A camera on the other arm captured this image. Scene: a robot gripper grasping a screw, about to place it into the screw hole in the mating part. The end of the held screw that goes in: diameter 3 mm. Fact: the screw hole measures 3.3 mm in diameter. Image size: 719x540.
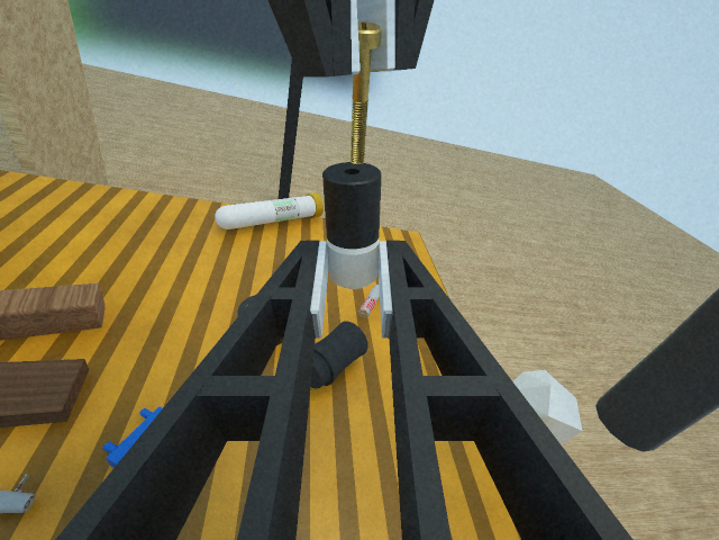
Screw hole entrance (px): (352, 171)
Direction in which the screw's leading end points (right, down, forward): [-0.05, 0.66, 0.75]
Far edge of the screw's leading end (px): (357, 157)
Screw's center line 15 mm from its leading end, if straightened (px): (356, 79)
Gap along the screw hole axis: 2.7 mm
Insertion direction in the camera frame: [0.00, 0.80, 0.59]
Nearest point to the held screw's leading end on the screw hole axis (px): (351, 159)
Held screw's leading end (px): (357, 161)
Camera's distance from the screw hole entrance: 7.7 cm
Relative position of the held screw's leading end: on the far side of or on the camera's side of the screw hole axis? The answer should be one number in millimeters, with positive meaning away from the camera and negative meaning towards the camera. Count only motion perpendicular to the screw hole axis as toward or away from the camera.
-1.4
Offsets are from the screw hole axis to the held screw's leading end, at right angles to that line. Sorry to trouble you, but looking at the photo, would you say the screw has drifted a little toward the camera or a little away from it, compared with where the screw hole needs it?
toward
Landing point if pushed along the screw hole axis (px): (357, 173)
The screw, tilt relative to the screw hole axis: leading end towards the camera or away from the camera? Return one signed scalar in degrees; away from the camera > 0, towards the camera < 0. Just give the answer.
12
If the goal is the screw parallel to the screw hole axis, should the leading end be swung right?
Yes
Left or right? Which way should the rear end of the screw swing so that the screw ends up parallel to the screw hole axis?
Left
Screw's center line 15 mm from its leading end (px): (361, 84)
